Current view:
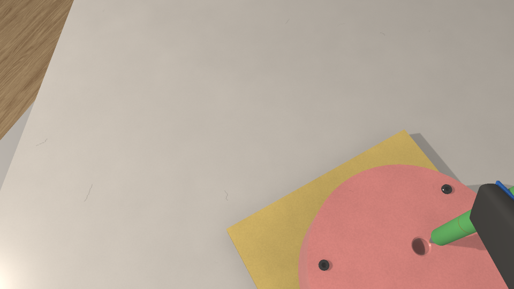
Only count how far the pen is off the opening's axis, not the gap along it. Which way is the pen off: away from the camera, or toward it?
away

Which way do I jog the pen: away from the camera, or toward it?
toward

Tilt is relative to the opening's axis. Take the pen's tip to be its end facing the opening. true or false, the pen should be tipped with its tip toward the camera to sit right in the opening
true

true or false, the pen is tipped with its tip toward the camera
false

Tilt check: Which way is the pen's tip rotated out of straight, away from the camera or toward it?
The tip is rotated 4° away from the camera.
